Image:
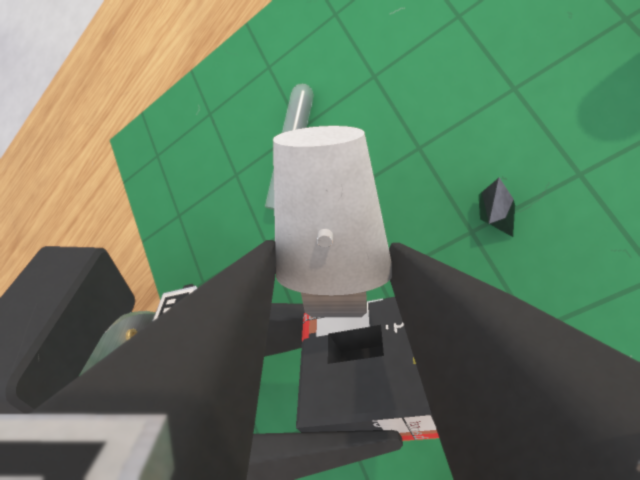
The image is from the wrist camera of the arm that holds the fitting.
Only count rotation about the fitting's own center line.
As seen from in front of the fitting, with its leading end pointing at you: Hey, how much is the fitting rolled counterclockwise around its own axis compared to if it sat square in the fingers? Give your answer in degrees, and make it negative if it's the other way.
6
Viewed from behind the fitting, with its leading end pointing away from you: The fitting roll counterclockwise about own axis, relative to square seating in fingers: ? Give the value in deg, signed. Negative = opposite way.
-6
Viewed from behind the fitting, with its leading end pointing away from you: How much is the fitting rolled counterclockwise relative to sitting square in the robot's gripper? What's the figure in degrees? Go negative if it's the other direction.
-6
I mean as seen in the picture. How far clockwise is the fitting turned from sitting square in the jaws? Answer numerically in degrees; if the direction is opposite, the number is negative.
6
